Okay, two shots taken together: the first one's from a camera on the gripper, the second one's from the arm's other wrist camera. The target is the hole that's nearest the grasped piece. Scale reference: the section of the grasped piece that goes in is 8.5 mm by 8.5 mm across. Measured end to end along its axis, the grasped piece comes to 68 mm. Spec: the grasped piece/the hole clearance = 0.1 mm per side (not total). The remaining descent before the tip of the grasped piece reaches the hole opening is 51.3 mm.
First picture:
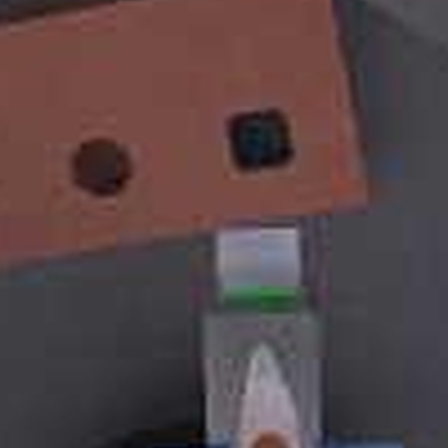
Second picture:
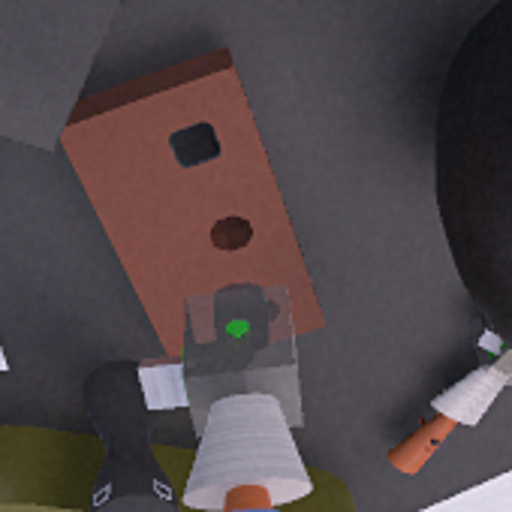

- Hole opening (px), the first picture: x=260, y=140
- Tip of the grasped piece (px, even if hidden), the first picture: x=255, y=301
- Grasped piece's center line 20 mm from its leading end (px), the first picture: x=260, y=361
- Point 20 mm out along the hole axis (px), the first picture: x=254, y=189
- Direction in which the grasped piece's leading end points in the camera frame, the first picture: [-0.01, -0.25, 0.97]
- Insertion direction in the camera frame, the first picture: [0.06, -0.37, 0.93]
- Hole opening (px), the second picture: x=195, y=145
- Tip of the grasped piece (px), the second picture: x=240, y=294
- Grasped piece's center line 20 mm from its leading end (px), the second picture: x=243, y=371
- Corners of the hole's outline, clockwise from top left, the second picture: x=168, y=135, x=208, y=121, x=221, y=154, x=182, y=168
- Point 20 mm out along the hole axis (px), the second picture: x=207, y=199
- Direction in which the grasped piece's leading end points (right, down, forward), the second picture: [0.00, -0.66, 0.75]
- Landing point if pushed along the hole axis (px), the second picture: x=204, y=137
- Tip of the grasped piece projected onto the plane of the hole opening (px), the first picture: x=269, y=153
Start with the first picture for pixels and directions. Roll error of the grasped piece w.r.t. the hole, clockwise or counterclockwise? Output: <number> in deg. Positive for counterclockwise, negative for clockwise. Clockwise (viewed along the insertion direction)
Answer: -10
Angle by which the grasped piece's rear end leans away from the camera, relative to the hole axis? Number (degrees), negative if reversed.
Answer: -7
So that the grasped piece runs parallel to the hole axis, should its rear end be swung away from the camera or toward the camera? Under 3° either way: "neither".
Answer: Away
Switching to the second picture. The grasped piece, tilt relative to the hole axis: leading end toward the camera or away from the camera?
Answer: Away
